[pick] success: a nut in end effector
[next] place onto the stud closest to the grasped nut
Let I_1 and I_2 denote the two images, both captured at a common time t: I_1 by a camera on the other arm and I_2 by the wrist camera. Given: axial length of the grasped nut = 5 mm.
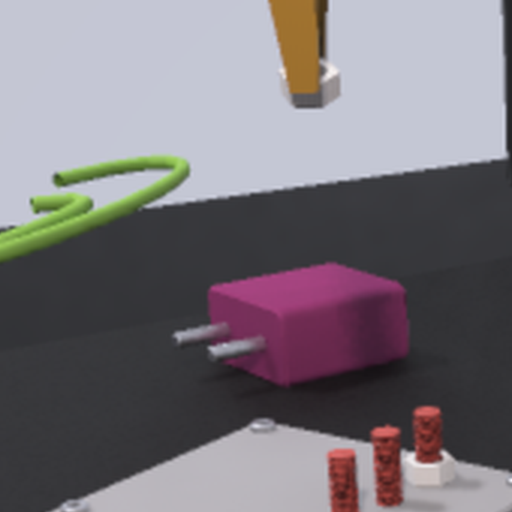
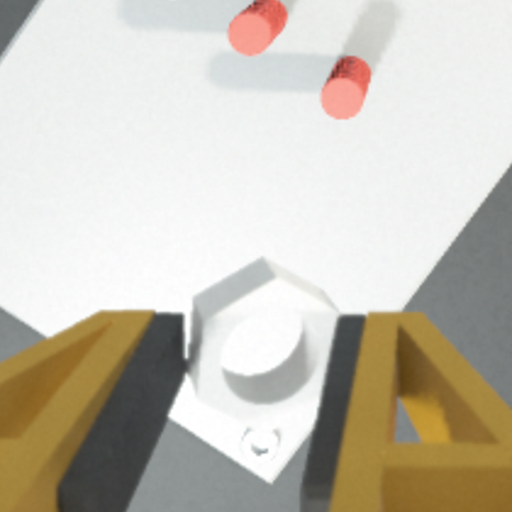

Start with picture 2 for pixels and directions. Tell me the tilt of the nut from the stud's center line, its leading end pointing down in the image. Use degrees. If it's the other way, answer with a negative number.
0

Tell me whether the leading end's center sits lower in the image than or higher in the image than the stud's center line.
lower

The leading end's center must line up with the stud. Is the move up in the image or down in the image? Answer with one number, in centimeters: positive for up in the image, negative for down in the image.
+0.11

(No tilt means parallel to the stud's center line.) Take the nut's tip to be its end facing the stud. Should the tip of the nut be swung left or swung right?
It should be swung right.

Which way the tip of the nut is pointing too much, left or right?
It points too much to the left.

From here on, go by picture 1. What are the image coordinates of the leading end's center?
(311, 96)

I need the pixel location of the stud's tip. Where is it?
(341, 452)

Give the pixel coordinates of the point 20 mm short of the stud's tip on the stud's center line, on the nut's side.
(334, 358)

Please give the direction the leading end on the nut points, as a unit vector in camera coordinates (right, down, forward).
[-0.04, 0.74, 0.67]

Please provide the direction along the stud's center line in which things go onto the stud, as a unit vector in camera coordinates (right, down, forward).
[0.00, 0.93, 0.36]

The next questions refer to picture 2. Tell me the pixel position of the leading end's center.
(255, 328)

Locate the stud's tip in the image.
(341, 99)

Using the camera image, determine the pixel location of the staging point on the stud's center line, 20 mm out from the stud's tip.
(326, 136)

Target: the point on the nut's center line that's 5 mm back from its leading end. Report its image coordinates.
(271, 356)

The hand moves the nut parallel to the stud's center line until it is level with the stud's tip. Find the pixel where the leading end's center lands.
(341, 107)

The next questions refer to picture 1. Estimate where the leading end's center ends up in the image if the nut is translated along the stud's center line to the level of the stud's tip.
(335, 453)

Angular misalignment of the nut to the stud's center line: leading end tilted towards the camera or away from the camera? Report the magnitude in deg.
21 deg away

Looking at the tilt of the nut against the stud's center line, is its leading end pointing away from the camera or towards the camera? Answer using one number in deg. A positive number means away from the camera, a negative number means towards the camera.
+21

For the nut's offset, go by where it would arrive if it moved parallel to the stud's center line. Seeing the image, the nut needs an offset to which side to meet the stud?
The right
